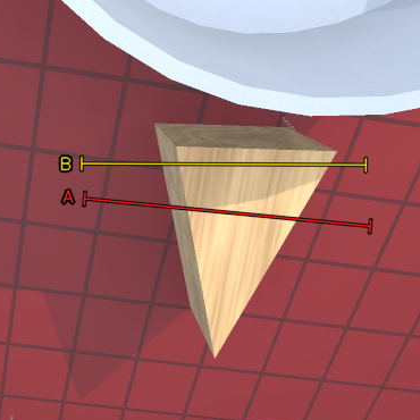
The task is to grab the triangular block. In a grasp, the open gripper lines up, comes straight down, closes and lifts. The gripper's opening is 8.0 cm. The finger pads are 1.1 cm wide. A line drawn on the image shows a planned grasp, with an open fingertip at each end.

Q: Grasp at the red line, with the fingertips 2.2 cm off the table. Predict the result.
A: It's held firmly, and lifts cleanly.
